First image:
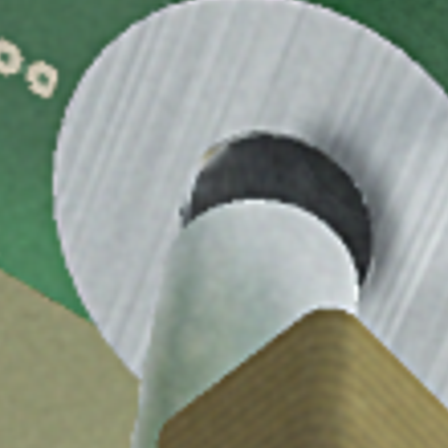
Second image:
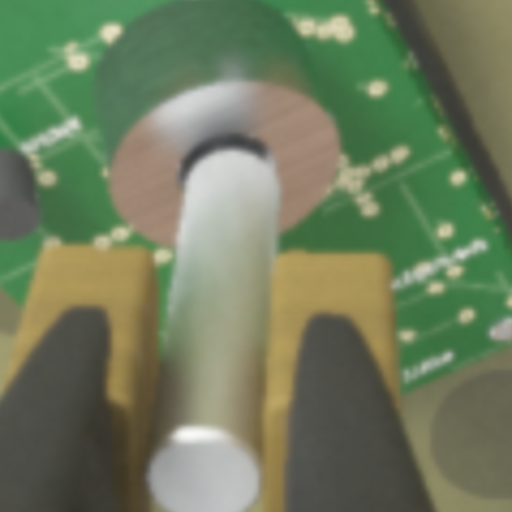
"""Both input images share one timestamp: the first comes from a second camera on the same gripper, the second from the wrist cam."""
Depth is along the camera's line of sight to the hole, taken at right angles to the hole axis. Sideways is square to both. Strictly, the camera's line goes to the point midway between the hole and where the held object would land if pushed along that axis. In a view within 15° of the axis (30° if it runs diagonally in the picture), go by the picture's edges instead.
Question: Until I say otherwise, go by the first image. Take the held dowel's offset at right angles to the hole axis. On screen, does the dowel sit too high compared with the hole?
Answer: No
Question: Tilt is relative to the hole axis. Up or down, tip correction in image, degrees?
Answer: Down 18°
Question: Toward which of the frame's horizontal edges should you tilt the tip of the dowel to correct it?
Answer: Toward the bottom edge
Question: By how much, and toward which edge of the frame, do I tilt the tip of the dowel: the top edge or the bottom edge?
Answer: 18° toward the bottom edge
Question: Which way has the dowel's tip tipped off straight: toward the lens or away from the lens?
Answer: Away from the lens, by 12°.
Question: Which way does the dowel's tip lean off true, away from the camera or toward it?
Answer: Away
